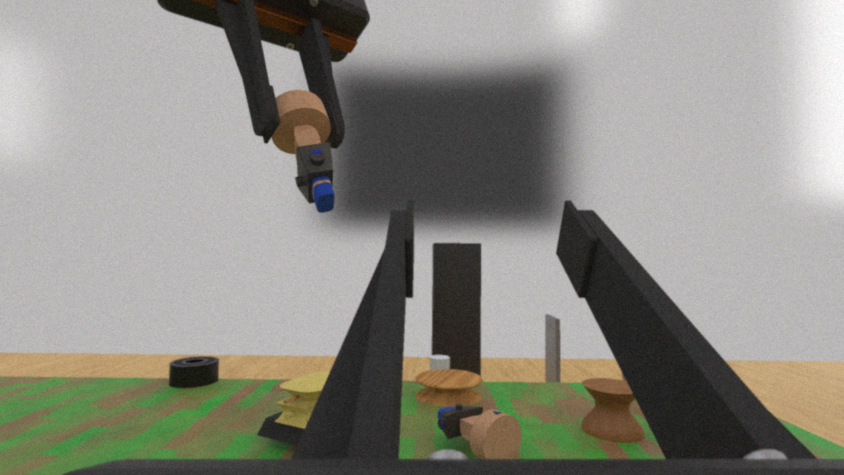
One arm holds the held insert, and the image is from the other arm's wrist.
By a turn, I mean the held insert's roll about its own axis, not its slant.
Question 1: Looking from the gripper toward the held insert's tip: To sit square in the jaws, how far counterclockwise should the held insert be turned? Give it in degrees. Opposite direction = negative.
+24
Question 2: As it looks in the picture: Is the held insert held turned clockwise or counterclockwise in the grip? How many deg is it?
24 degrees counterclockwise
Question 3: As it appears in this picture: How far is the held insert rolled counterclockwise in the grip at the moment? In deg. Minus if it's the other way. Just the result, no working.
+24
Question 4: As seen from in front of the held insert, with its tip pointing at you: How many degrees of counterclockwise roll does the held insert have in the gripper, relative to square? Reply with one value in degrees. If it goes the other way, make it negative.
+24
